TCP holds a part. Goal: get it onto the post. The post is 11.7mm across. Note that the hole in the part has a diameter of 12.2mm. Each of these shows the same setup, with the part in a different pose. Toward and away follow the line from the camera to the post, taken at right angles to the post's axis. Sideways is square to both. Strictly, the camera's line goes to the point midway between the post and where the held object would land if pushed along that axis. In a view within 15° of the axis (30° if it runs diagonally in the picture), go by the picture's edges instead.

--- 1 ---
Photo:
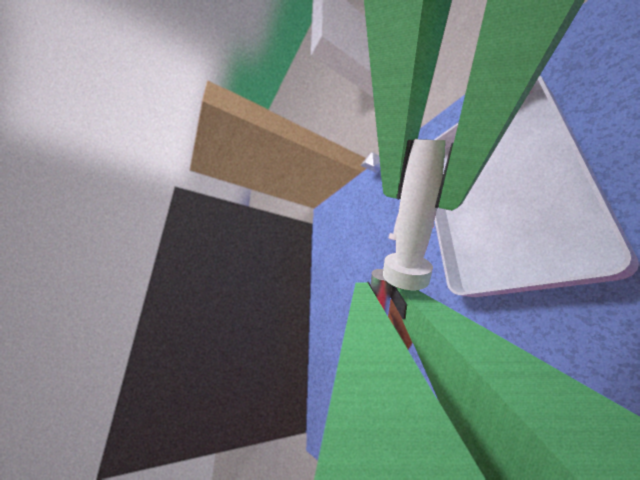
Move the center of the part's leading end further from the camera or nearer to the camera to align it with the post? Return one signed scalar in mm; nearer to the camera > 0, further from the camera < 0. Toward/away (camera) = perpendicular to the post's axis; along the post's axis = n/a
-8.4

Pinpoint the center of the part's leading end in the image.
[405, 277]

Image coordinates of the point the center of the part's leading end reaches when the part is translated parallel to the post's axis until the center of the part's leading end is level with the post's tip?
[403, 287]

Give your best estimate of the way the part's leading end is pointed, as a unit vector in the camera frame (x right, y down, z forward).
[-0.01, 0.92, 0.40]

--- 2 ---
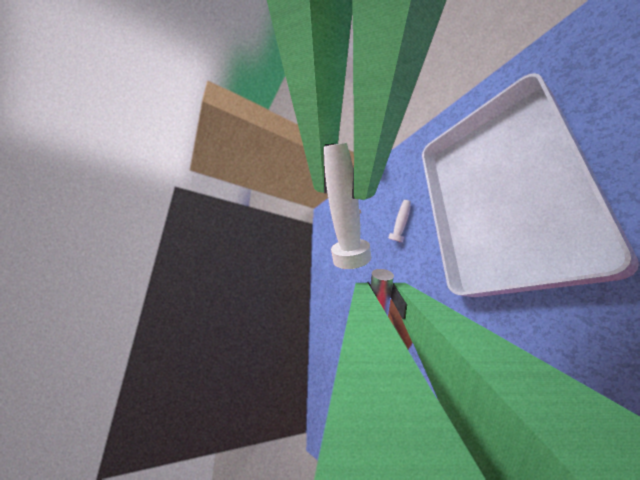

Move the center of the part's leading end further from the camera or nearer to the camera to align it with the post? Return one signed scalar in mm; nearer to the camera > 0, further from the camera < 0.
5.5

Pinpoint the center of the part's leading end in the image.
[352, 259]

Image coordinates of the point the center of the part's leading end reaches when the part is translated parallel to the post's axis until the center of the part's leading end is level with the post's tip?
[351, 265]

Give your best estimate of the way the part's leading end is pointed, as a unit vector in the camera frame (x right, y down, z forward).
[0.18, 0.91, 0.38]

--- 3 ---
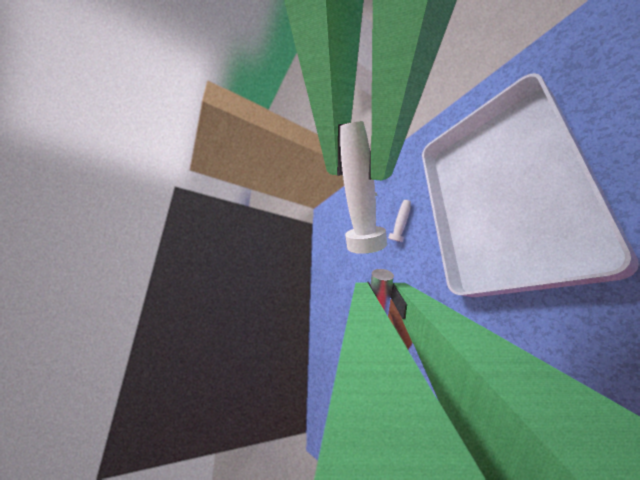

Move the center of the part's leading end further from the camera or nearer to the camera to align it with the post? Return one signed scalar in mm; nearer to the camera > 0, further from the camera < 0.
5.4

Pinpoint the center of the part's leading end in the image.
[367, 246]

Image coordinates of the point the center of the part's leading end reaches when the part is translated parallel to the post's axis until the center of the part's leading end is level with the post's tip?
[365, 267]

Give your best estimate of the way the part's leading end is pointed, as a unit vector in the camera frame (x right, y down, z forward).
[0.17, 0.94, 0.30]
